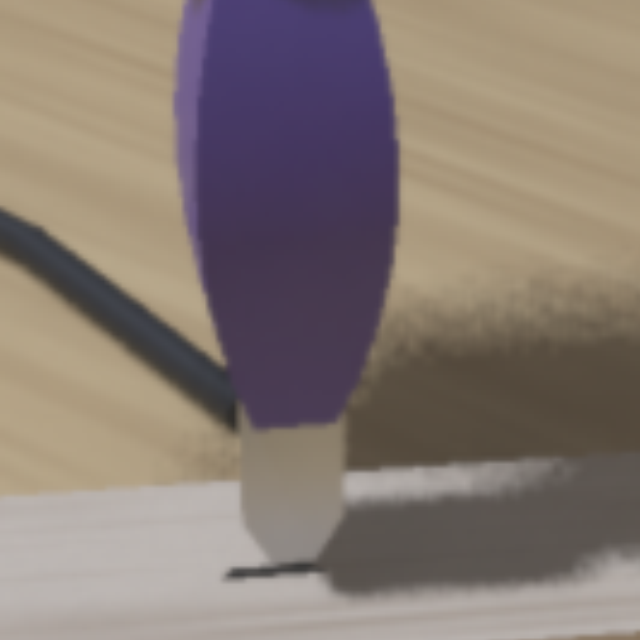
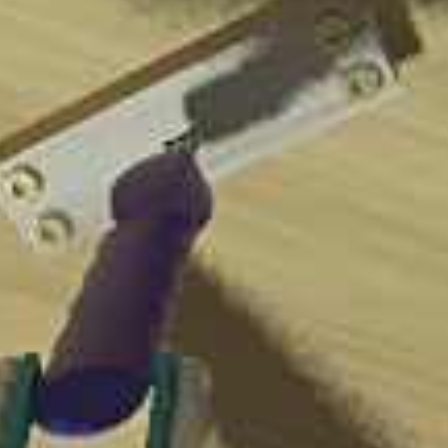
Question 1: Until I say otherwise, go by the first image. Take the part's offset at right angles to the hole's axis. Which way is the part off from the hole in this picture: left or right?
right
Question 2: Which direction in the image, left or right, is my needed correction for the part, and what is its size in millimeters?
Left, 1.2 mm
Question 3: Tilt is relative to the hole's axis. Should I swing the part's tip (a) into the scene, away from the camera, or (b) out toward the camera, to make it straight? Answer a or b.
a
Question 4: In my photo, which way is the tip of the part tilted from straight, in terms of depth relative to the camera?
Toward the camera
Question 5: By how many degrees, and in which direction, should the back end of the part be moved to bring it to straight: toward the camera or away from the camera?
4°, toward the camera
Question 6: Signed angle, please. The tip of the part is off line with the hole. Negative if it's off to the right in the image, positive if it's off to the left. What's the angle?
-3°
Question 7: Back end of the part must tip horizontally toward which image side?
Right
